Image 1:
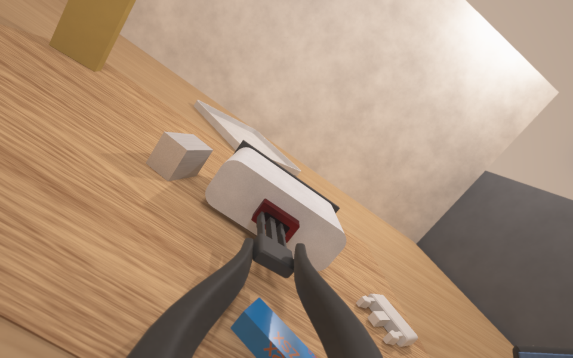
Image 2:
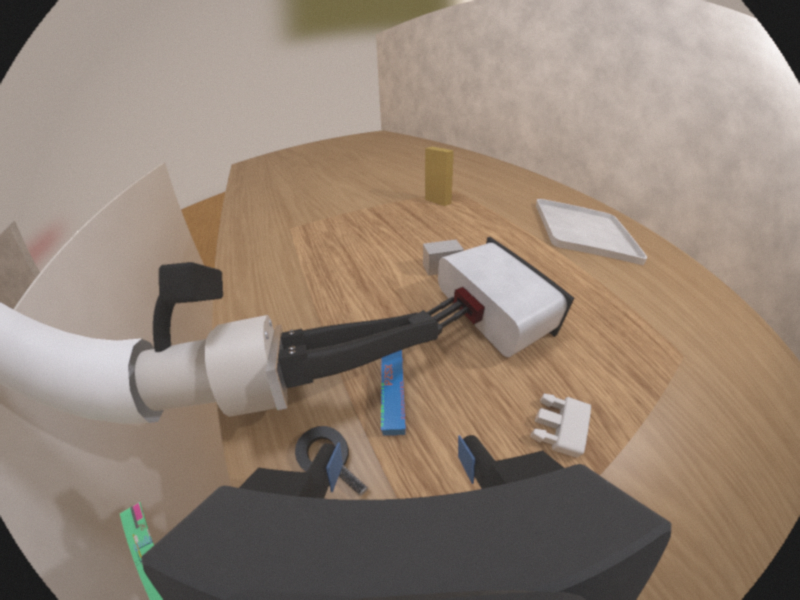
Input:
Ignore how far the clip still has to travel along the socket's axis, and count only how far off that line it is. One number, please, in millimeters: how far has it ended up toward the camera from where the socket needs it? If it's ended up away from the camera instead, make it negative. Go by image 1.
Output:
+2 mm
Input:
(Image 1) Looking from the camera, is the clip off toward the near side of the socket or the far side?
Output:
Near side
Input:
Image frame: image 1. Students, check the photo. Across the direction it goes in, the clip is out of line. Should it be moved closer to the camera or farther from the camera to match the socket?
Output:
Farther
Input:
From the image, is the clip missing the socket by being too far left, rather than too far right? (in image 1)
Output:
Yes
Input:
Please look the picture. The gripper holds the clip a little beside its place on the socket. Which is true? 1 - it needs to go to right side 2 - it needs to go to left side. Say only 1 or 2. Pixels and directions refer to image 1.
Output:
1
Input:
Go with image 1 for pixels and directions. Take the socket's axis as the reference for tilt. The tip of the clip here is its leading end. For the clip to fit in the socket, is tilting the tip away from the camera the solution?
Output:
Yes
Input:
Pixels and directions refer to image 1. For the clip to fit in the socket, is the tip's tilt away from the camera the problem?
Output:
No
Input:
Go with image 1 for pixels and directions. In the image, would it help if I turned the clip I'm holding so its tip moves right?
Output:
Yes
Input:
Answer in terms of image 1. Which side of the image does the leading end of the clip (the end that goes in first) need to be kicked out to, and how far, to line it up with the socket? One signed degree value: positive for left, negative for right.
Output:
-7°
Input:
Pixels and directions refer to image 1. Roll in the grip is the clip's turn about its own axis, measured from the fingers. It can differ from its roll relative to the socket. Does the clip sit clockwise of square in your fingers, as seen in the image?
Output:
Yes
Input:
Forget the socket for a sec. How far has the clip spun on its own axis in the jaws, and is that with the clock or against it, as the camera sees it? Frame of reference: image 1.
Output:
32 degrees with the clock
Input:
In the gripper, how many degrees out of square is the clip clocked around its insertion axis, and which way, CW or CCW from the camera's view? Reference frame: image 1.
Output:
32° CW
